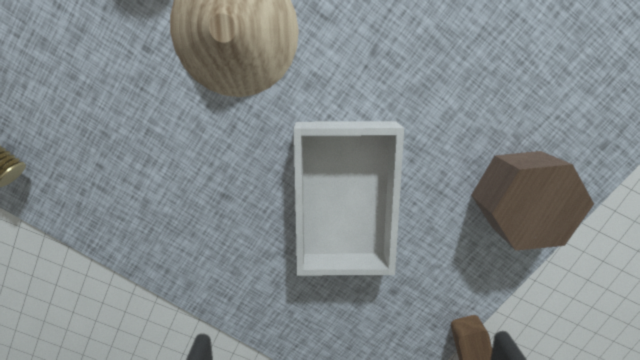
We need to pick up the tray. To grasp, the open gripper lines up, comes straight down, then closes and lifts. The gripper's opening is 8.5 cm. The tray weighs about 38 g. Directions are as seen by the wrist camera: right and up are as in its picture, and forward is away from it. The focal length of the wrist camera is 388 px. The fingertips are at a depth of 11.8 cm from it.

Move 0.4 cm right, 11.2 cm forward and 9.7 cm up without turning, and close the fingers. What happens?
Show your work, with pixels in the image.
Open fingertips: (271, 103) and (414, 103)
Their height above the table: 0.9 cm
Way in: clear.
Between the pads: nothing. They close 0.6 cm to the side of it.
Answer: The fingers miss it, and close on air.
